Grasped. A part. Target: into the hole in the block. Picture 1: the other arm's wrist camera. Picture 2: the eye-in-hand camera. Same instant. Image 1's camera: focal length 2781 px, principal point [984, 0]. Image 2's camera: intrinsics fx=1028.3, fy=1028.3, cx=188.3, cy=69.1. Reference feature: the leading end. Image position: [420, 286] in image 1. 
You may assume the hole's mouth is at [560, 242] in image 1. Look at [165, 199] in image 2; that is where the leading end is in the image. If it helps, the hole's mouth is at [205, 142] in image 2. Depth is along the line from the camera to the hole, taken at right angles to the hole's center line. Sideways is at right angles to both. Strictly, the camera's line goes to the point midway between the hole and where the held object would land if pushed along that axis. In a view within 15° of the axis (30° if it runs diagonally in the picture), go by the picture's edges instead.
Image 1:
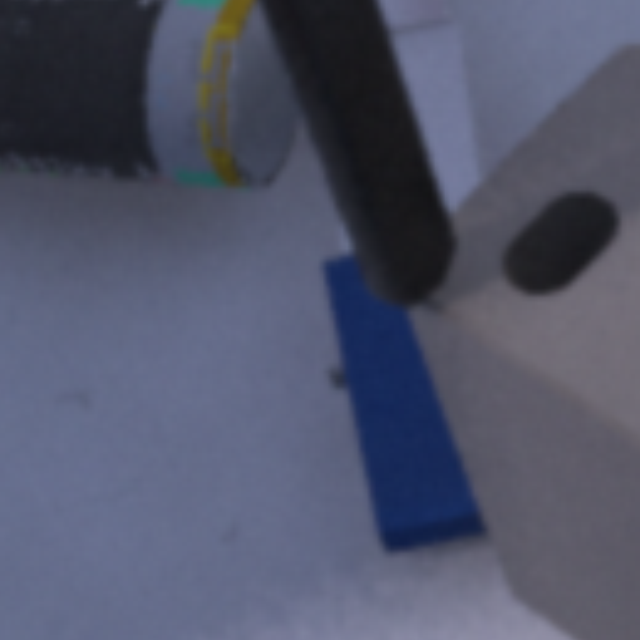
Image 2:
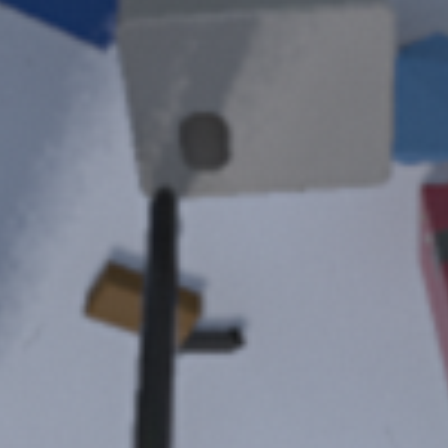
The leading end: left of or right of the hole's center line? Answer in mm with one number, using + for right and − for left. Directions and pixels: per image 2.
-6
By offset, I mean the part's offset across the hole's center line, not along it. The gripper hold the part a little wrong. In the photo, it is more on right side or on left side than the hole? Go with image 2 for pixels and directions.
Left side
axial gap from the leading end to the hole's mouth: 0 mm
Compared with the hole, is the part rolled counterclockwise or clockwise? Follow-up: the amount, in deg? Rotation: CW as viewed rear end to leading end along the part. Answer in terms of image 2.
5 degrees clockwise
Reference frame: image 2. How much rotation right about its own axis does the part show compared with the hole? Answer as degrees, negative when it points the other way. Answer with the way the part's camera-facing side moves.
5
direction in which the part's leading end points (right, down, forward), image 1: [0.04, 0.64, 0.77]
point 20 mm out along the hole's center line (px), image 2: [205, 233]
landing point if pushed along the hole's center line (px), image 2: [165, 198]
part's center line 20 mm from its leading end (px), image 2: [160, 291]
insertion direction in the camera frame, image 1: [0.04, 0.63, 0.77]
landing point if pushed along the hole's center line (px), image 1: [420, 287]
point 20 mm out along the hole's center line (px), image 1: [525, 115]
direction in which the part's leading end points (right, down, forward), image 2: [0.02, -0.58, 0.81]
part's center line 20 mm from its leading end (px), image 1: [375, 158]
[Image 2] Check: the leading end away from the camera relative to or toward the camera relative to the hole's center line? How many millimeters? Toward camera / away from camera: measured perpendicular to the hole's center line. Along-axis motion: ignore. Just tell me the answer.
12 mm away
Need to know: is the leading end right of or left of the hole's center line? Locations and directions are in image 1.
left
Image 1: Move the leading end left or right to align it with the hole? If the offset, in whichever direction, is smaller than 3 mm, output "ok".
right
